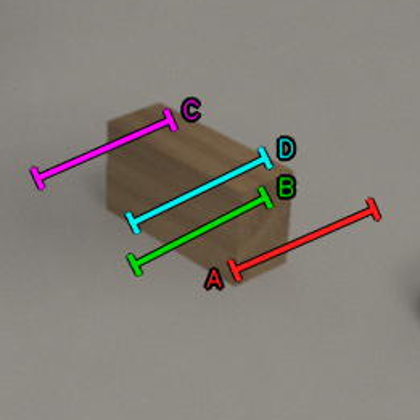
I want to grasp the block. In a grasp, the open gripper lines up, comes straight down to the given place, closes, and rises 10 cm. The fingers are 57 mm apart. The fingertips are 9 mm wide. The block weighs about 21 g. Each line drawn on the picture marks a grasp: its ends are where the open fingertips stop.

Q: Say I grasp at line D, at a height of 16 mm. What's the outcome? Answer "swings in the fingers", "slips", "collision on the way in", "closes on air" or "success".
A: success
